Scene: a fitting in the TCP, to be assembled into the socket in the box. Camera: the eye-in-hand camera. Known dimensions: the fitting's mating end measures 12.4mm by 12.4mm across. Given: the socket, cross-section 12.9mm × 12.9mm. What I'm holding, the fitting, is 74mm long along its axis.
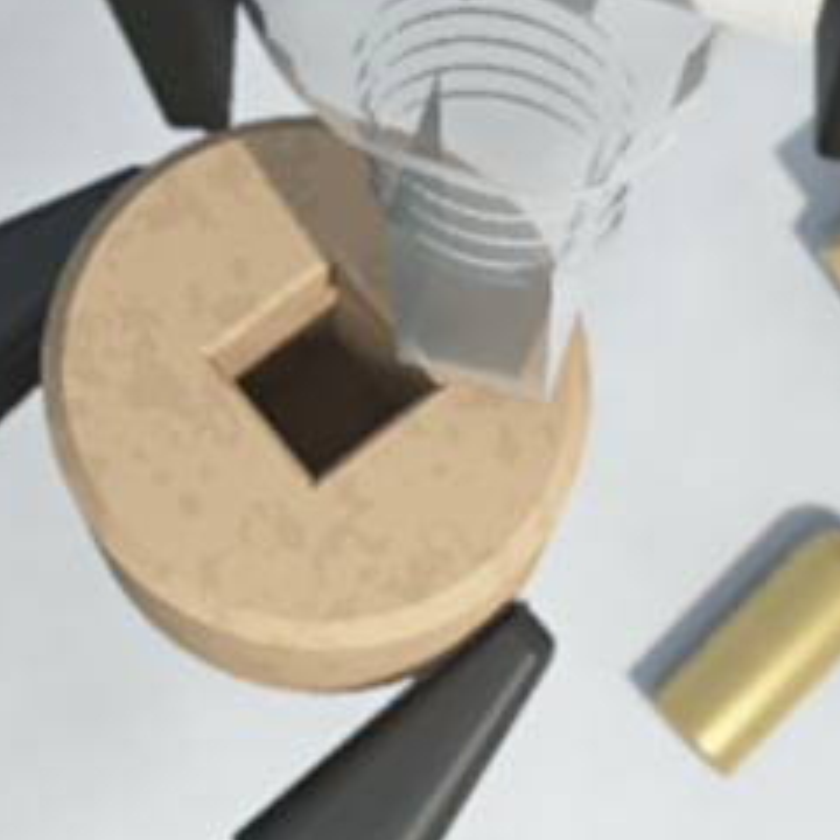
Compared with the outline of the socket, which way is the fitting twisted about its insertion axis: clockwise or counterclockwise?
It's twisted counterclockwise.
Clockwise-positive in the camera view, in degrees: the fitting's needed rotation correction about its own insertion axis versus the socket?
32.6°
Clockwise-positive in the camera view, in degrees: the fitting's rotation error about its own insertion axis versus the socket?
-32.6°
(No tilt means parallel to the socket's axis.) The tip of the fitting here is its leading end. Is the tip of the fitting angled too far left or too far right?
Too far right
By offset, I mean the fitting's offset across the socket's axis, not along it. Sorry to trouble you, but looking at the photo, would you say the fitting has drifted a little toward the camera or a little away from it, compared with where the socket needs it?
away
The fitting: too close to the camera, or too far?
Too far
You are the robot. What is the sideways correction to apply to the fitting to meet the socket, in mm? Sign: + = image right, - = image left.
-13.1 mm
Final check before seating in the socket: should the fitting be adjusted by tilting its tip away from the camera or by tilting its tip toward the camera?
It should be adjusted by tilting its tip 6.8° away from the camera.
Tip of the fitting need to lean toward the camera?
No
